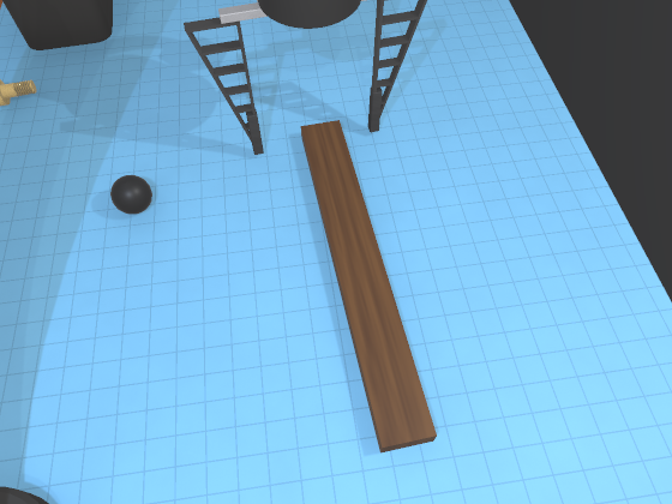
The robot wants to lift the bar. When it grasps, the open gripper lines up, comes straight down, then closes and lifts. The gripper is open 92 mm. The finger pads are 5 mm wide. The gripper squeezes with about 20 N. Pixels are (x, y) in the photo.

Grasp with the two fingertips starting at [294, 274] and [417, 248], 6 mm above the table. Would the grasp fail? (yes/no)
no
